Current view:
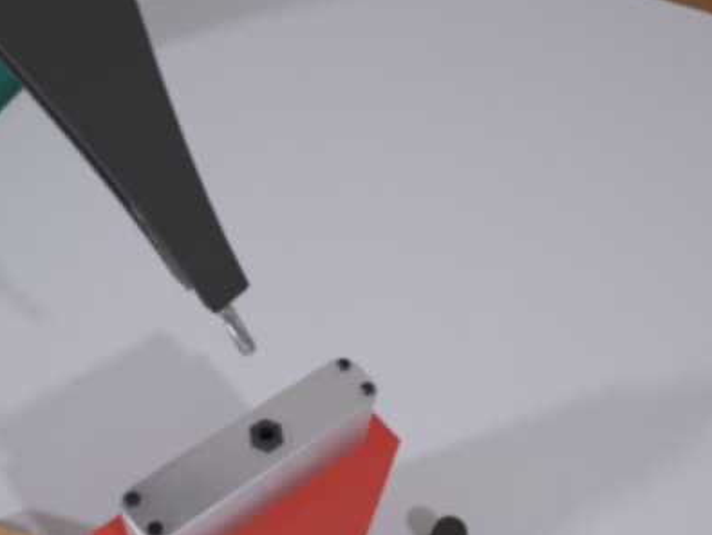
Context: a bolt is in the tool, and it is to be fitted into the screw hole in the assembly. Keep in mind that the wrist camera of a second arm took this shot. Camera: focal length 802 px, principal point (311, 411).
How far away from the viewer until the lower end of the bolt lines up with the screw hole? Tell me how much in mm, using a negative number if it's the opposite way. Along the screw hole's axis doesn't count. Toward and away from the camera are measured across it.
-8.1
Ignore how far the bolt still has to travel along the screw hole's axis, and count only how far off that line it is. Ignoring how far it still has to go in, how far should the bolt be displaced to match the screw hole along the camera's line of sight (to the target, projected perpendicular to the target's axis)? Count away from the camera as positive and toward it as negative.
-8.1 mm
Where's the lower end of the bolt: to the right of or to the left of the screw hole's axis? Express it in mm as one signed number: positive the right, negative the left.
-7.7
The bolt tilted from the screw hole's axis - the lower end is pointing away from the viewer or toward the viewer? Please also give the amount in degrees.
Toward, 1.6 deg
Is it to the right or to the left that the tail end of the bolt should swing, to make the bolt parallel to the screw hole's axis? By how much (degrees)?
Right, 22.3 deg
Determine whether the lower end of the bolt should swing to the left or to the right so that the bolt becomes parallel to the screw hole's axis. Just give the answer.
Left
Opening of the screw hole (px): (266, 433)
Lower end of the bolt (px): (248, 349)
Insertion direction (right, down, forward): [-0.08, 0.53, 0.85]
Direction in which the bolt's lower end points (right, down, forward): [0.30, 0.53, 0.79]
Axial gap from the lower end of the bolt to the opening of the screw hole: 40.2 mm
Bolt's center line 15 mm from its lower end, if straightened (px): (249, 321)
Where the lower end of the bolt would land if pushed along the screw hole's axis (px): (246, 413)
